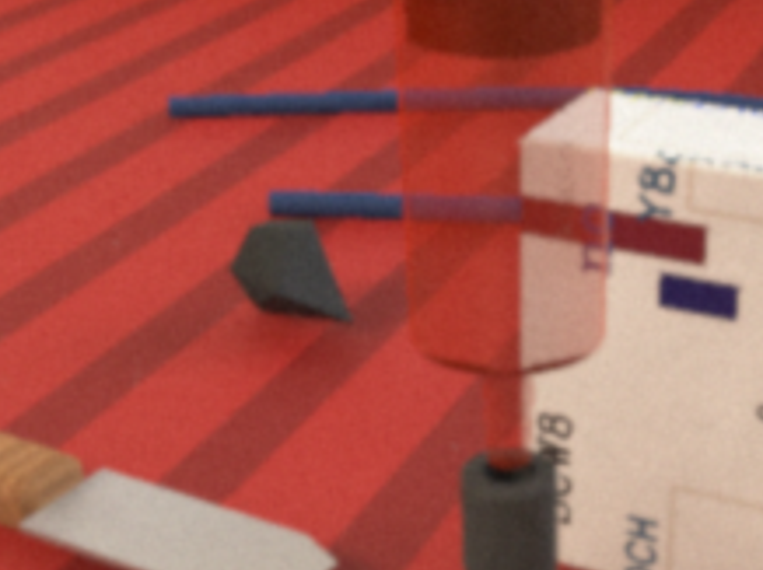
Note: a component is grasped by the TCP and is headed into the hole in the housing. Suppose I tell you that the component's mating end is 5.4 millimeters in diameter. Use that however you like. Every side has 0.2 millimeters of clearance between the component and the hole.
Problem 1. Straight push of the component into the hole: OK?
Yes. It's lined up and straight, so push it straight in.
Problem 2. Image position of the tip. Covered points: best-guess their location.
x=509, y=457
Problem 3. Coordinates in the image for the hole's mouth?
x=509, y=470
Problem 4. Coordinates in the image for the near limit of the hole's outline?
x=509, y=484
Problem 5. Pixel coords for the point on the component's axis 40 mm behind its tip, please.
x=504, y=71
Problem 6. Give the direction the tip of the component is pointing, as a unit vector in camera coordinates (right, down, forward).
[0.01, 0.86, 0.52]
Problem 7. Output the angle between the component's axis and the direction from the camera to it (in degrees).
59.7°
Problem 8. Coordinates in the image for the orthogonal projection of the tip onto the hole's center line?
x=508, y=457
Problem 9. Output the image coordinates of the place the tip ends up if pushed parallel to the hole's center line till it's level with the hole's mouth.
x=509, y=470
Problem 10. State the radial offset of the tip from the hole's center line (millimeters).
0.1 mm
